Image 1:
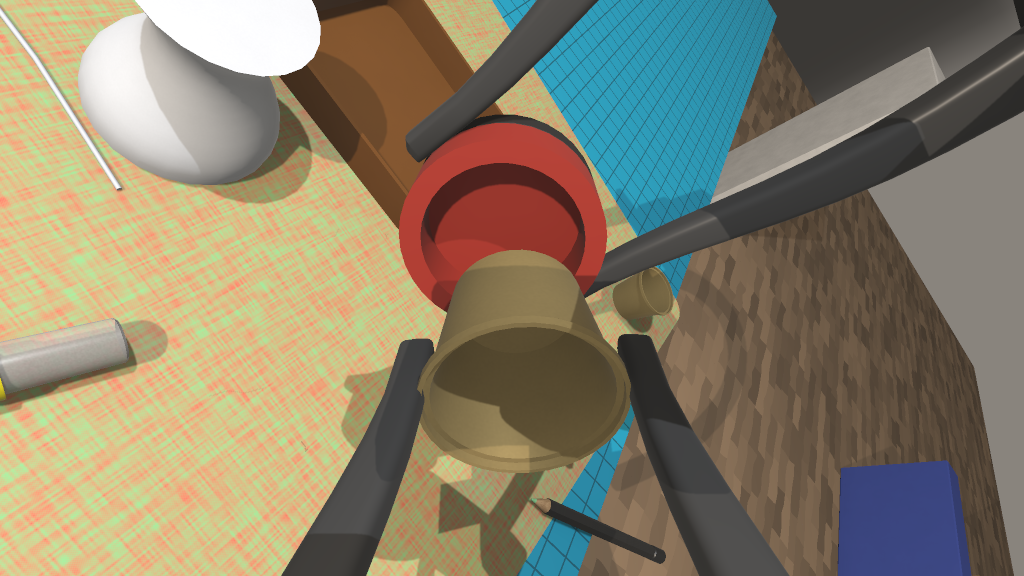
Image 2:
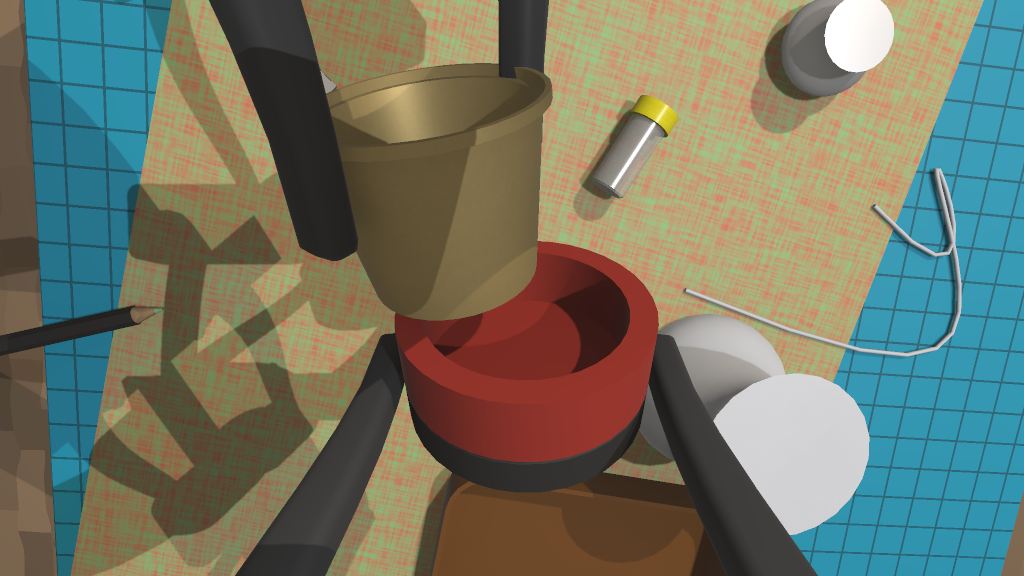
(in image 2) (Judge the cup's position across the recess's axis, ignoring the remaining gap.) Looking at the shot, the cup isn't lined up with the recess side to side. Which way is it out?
Left

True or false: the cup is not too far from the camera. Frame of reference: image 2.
False

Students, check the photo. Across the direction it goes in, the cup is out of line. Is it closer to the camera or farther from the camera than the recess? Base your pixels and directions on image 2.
Farther

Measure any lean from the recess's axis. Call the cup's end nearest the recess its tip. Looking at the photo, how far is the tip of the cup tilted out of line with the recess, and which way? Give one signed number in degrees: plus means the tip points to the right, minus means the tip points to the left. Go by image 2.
5°
